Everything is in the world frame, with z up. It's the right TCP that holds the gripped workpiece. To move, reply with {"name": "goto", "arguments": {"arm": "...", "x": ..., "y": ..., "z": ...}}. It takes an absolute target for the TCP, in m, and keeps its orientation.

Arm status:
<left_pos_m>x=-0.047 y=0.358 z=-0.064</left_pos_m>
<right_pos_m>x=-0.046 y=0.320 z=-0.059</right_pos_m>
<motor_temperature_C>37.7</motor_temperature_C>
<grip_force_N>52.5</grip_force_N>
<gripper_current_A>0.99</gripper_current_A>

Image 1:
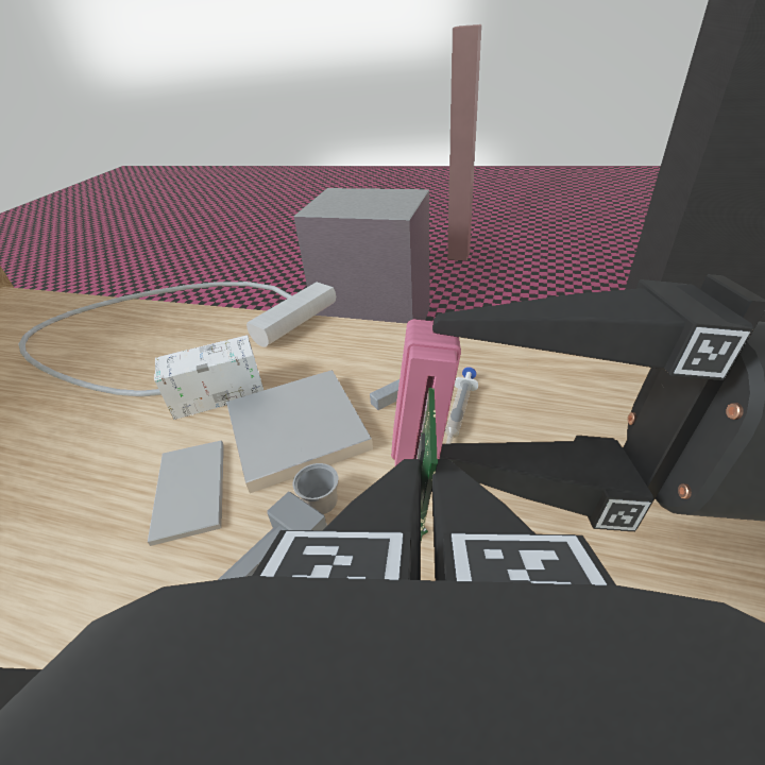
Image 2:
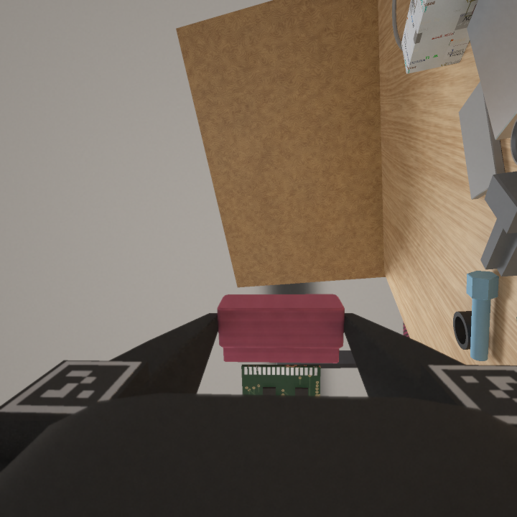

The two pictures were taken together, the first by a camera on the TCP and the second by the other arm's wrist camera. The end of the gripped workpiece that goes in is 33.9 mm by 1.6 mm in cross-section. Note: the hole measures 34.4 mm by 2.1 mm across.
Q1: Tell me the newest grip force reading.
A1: 52.5 N
